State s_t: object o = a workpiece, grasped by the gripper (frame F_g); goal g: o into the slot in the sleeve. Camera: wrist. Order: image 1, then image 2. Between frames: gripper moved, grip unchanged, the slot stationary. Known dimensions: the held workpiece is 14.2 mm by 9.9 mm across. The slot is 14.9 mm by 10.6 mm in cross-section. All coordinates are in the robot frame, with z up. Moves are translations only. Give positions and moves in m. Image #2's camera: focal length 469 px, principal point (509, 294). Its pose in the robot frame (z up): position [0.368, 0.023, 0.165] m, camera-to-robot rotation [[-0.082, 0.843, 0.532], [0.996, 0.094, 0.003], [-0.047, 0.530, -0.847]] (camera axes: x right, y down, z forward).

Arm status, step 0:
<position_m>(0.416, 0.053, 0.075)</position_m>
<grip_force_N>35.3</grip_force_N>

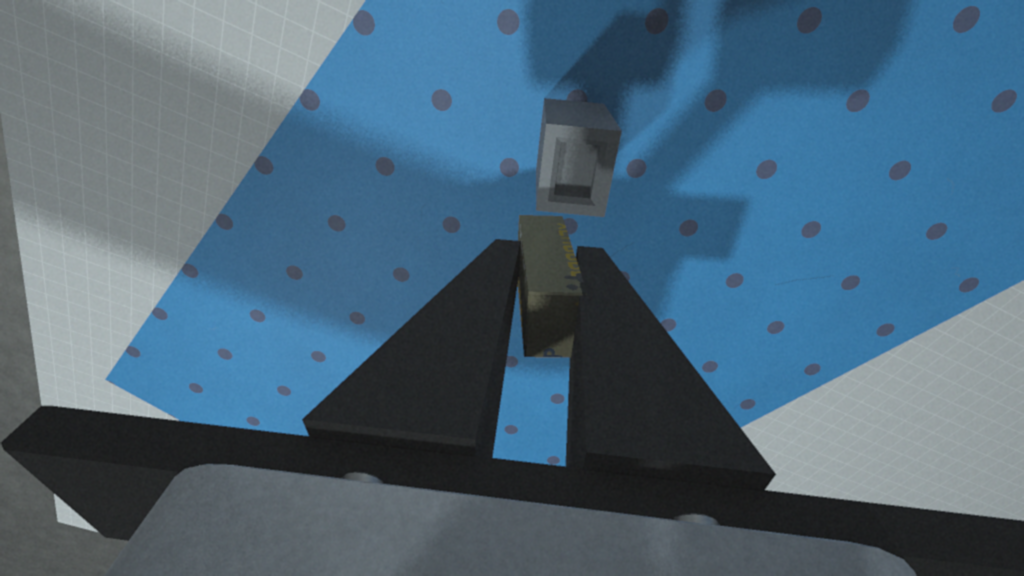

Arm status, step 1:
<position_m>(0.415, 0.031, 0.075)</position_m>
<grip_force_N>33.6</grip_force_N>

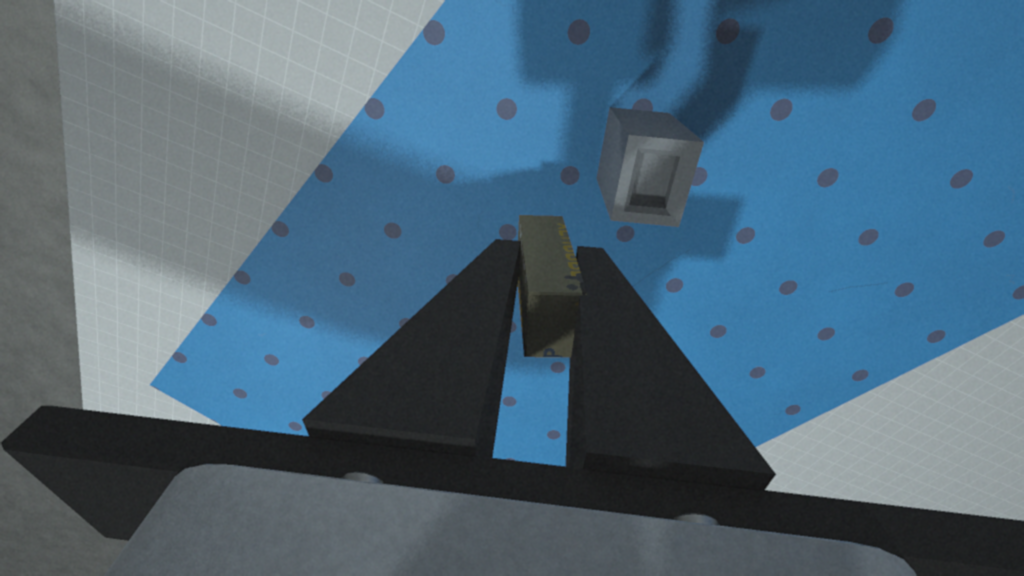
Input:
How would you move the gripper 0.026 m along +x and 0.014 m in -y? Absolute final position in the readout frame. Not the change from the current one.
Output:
(0.441, 0.017, 0.075)

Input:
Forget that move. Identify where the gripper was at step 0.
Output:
(0.416, 0.053, 0.075)

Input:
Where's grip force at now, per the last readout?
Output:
33.6 N

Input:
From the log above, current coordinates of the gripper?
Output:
(0.415, 0.031, 0.075)
